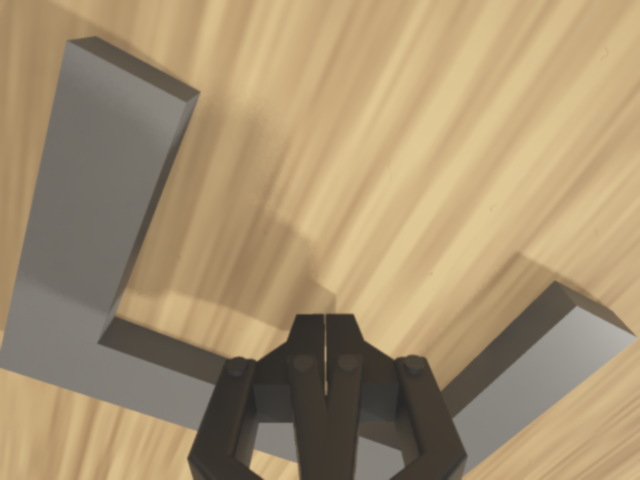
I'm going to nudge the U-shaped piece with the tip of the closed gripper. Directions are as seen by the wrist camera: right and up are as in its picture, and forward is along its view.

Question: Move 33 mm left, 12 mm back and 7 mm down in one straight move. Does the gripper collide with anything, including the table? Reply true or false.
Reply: false

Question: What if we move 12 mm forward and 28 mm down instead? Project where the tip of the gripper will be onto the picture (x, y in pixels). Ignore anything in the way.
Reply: (324, 412)

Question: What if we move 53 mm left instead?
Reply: (137, 332)

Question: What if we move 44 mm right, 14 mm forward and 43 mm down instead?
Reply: (464, 458)

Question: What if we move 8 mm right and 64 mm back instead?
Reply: (390, 445)

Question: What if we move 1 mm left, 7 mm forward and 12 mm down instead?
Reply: (321, 367)
